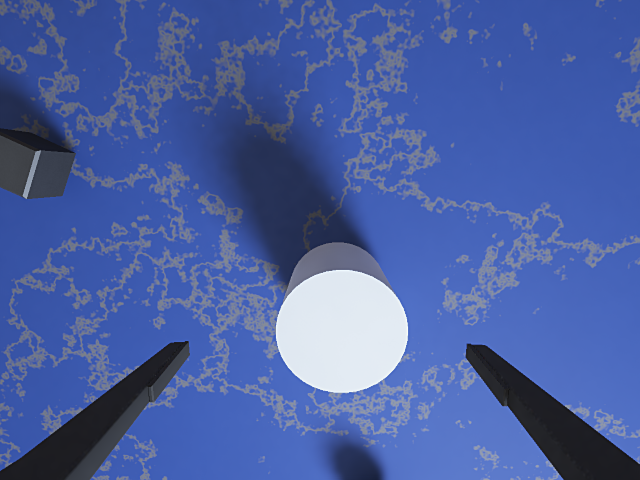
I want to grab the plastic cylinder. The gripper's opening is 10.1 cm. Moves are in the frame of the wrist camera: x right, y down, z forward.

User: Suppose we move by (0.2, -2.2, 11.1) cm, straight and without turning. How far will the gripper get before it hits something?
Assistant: About 10.4 cm

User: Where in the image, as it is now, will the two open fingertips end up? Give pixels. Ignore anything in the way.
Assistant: (254, 266) and (400, 266)

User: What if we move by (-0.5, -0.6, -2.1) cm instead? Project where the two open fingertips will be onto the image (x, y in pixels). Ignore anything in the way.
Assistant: (147, 350) and (479, 353)

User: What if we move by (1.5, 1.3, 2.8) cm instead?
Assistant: (247, 357) and (473, 359)
